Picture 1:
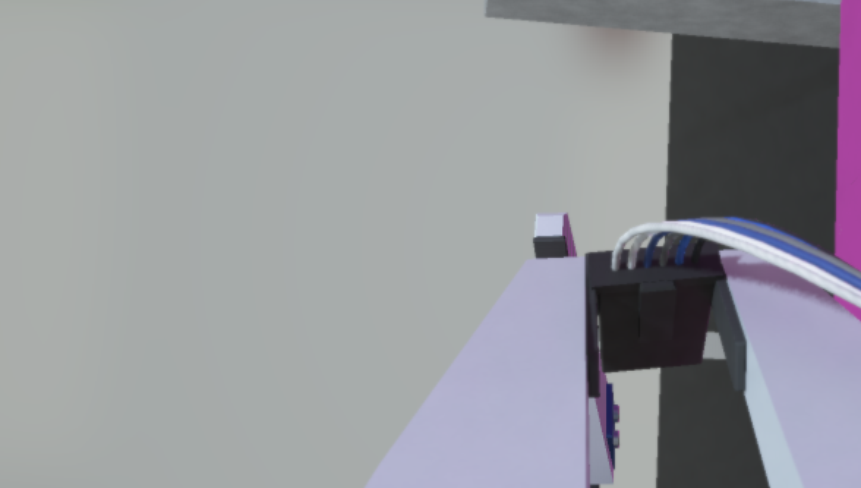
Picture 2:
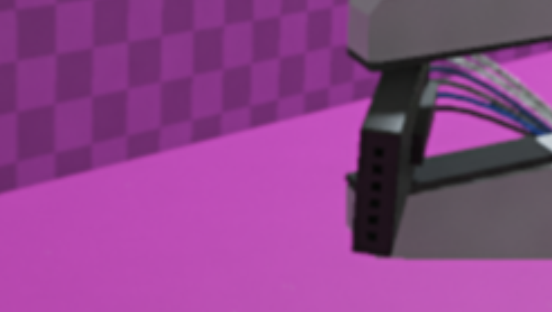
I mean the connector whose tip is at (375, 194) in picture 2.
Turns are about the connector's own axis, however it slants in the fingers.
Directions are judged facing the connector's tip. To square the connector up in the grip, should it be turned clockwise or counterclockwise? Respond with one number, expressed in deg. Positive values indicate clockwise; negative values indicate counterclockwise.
-3

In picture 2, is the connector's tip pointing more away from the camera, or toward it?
Toward

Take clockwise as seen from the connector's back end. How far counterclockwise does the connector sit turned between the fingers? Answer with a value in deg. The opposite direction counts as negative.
3
